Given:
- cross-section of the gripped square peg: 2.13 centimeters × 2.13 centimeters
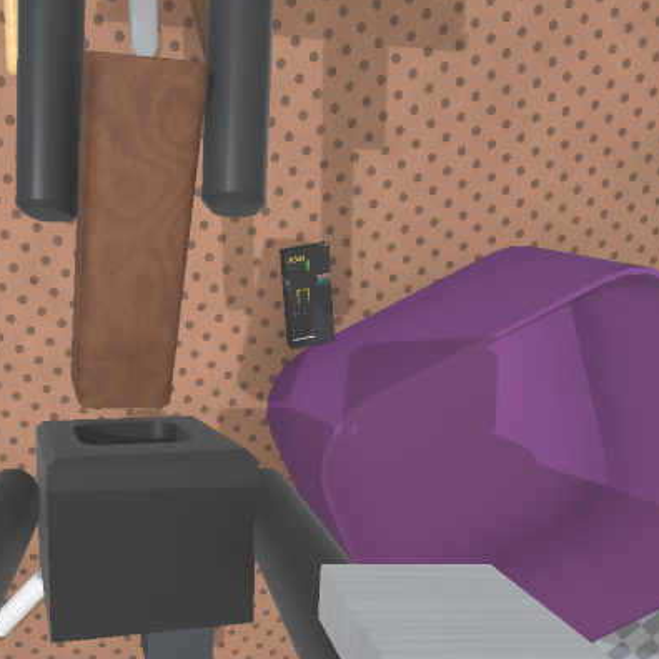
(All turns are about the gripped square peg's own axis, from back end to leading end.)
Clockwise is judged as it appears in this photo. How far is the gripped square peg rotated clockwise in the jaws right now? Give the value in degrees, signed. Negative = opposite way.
-27

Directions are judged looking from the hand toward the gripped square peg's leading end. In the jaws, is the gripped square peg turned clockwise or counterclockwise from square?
Counterclockwise
